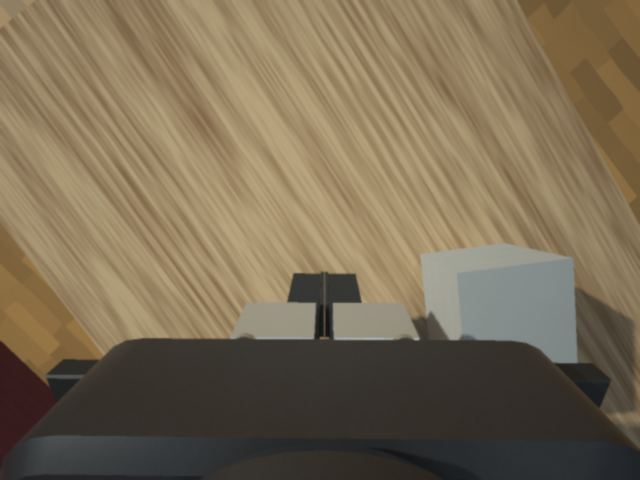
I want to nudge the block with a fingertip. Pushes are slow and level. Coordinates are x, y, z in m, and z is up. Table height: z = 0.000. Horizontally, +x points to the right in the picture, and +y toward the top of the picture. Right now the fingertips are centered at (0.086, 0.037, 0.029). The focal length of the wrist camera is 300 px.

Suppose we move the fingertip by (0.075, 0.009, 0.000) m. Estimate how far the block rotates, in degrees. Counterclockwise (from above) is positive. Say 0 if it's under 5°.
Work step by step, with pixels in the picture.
The push goes from (324, 286) to (522, 265).
In the picture, it goes mostly right.
The center of mass is at (488, 309). Projected to the push's height, it's at (500, 317).
The push's line passes above the center of mass.
Pushing right, above the center of mass, turns it clockwise.
Answer: -56

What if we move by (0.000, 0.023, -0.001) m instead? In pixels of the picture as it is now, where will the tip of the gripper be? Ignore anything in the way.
(324, 225)

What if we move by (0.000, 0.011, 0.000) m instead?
(324, 259)

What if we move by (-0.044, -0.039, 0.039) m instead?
(162, 462)
